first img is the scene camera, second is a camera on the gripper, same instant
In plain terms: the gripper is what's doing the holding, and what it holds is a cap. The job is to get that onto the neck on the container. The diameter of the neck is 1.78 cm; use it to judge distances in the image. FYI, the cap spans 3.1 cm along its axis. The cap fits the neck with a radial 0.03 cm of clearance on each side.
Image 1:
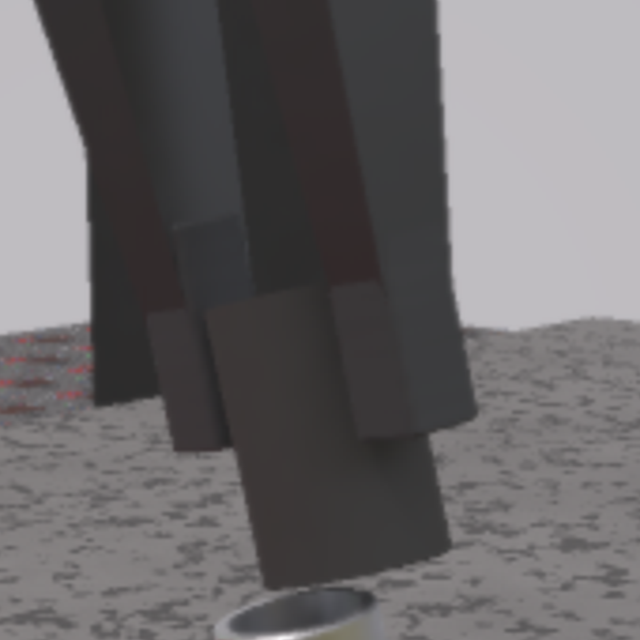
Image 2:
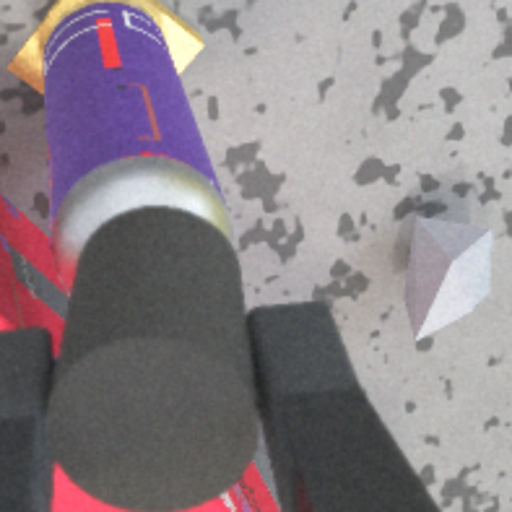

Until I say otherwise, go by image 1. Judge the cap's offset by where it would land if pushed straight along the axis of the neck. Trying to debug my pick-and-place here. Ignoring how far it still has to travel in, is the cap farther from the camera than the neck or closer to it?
Farther

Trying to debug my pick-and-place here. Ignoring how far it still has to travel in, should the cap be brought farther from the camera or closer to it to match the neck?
Closer

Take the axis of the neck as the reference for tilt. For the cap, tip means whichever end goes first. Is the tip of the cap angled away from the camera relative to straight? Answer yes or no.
no

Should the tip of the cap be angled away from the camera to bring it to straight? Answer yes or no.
yes
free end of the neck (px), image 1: (294, 612)
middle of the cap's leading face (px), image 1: (358, 569)
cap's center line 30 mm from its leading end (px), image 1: (299, 297)
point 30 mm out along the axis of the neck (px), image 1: (239, 336)
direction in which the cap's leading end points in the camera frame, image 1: [0.21, 0.98, 0.01]
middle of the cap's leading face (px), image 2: (158, 279)
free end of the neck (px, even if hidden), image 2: (161, 335)
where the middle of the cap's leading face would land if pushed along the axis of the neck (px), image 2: (156, 272)
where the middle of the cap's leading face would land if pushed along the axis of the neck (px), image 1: (361, 584)

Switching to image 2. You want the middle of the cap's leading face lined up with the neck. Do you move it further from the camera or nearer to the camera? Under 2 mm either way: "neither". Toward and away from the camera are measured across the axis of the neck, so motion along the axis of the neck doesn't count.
further
